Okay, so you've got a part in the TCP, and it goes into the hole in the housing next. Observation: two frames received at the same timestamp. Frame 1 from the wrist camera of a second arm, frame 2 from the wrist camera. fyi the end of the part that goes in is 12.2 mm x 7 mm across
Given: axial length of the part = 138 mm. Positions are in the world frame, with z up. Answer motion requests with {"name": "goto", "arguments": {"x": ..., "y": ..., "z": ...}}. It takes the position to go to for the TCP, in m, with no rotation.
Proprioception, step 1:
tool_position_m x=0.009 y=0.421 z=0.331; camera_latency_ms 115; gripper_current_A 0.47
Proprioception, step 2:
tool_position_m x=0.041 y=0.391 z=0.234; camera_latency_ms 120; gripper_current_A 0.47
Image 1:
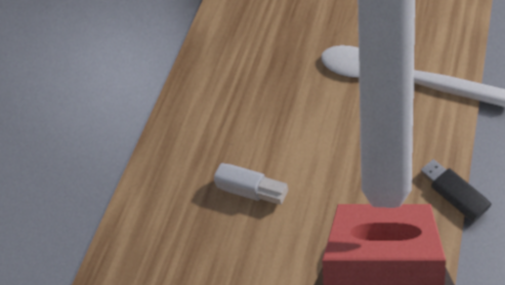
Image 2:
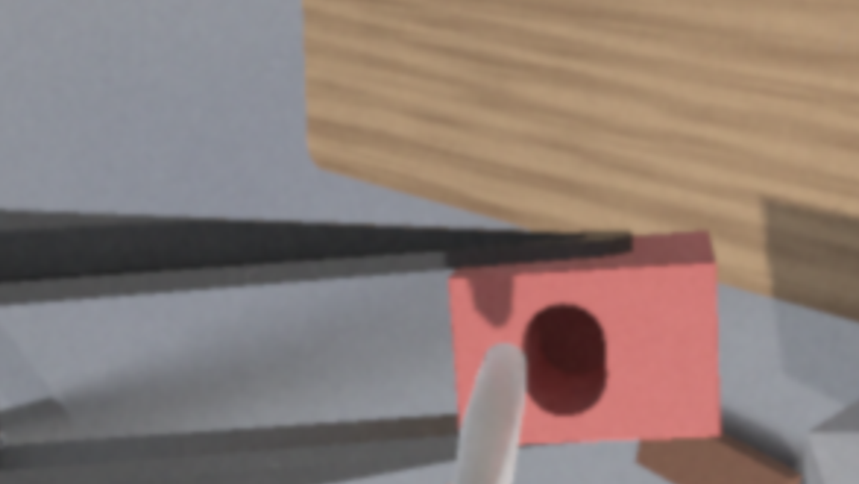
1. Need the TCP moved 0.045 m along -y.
{"name": "goto", "arguments": {"x": 0.041, "y": 0.346, "z": 0.234}}
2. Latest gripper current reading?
0.47 A
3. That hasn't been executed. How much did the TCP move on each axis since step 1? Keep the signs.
x=0.032 y=-0.030 z=-0.097
